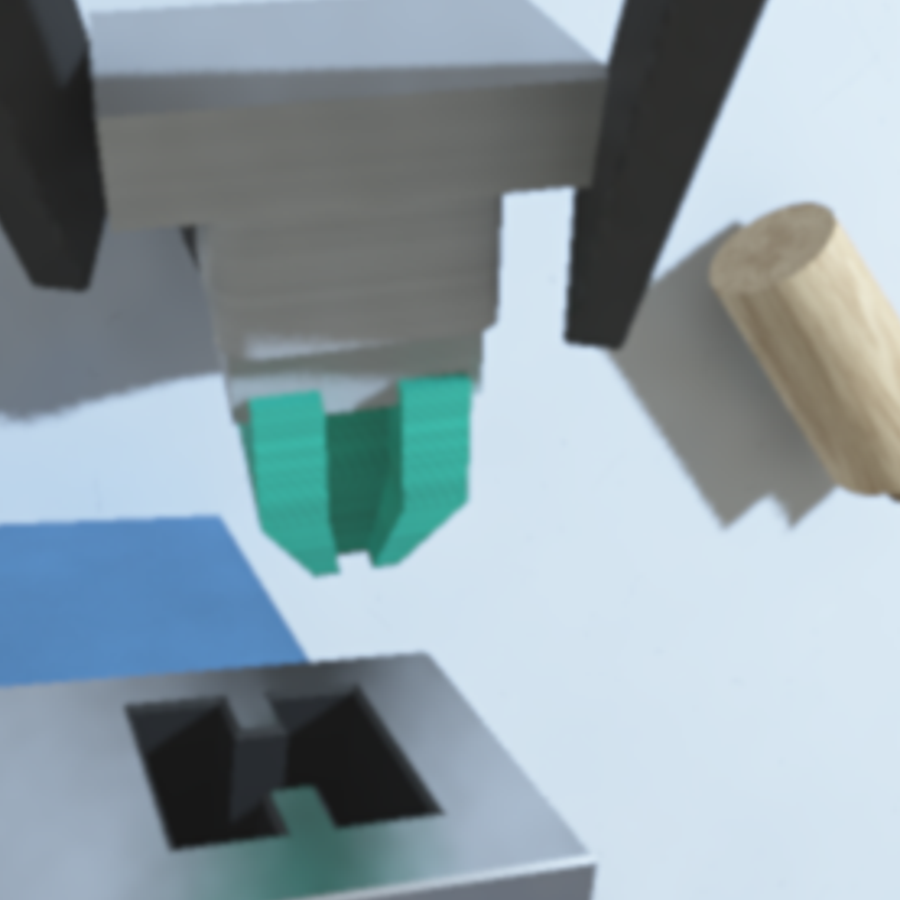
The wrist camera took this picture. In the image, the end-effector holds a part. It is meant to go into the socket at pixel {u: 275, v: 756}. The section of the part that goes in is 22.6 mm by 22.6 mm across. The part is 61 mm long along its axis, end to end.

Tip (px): (348,545)
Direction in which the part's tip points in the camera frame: [0.00, 0.86, 0.51]

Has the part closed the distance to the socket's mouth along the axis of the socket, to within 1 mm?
No
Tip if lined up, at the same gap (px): (284,638)
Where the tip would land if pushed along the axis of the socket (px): (339,646)

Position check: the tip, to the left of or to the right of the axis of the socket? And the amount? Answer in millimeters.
6.1 mm right

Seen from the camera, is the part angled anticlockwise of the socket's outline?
No

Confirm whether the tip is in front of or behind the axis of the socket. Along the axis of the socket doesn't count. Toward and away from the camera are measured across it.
Behind

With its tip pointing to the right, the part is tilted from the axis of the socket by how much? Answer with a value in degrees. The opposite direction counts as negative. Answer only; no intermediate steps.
6

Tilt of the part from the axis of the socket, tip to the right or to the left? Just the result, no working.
Right

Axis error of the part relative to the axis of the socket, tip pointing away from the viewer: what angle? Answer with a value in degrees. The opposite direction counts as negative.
17

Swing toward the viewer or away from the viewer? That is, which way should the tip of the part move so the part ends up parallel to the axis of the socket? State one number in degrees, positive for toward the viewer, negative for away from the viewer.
17

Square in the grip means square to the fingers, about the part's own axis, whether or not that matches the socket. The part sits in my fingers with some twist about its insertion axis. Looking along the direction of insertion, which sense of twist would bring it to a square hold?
Clockwise

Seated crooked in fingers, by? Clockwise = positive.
-18°
